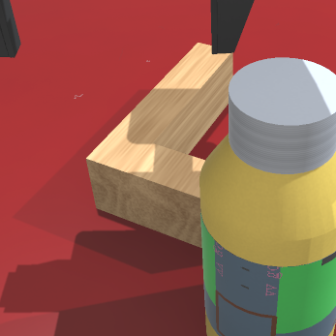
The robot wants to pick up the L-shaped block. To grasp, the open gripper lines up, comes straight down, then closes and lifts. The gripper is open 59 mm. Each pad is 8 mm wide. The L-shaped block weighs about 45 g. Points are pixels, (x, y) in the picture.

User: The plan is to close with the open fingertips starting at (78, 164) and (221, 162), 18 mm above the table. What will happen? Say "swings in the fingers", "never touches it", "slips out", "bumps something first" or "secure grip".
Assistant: secure grip
